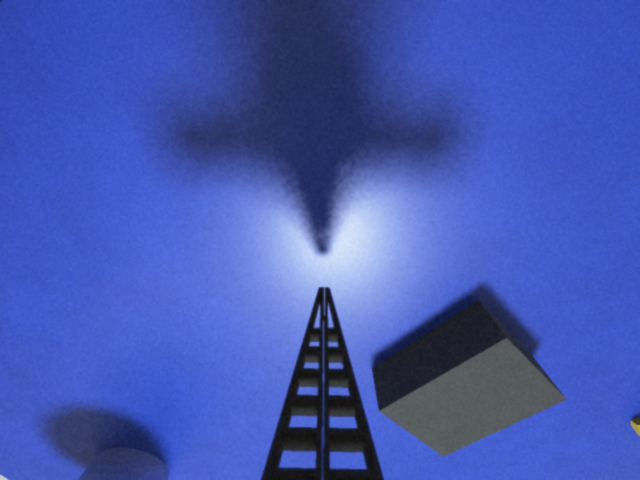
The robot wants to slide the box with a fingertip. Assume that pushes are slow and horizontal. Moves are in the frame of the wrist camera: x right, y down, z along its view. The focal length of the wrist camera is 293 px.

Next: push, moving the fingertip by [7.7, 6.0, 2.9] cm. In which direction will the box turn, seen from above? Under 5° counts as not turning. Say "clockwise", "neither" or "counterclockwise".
neither

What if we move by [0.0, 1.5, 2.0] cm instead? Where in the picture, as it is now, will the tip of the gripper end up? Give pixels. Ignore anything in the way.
[323, 312]
